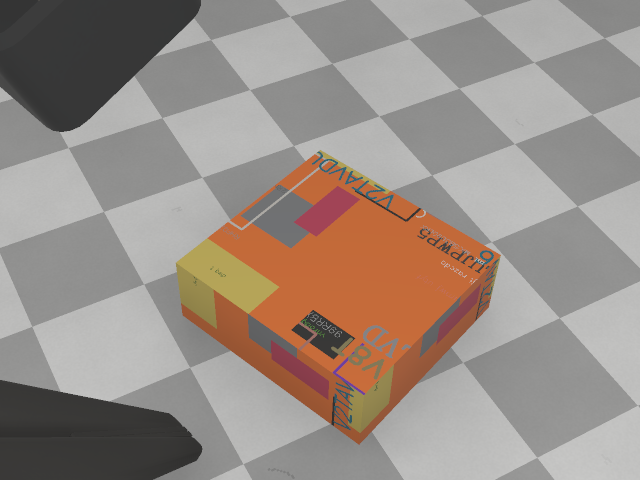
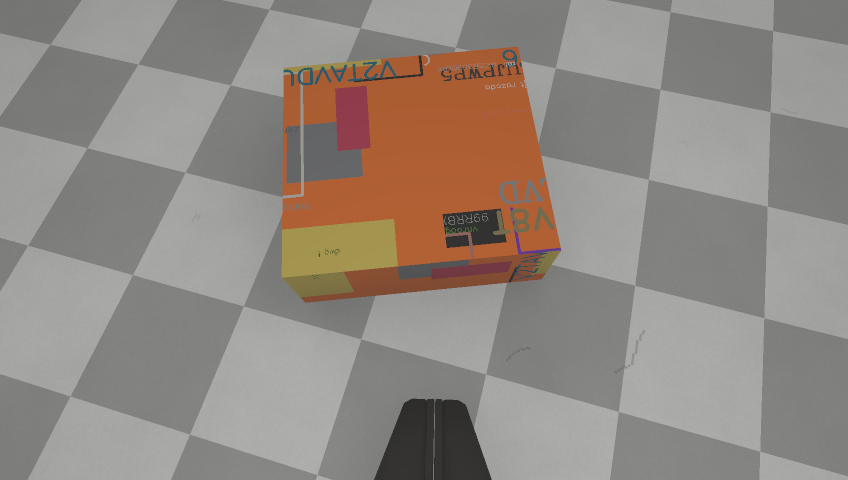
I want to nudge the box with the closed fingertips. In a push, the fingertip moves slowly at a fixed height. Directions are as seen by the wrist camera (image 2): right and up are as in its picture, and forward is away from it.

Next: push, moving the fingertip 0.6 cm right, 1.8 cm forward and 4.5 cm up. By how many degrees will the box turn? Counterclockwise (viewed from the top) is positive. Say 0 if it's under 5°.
7

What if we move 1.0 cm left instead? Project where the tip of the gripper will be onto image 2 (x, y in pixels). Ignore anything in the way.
(393, 404)

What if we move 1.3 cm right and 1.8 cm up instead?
(484, 333)

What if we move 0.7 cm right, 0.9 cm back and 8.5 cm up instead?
(465, 60)
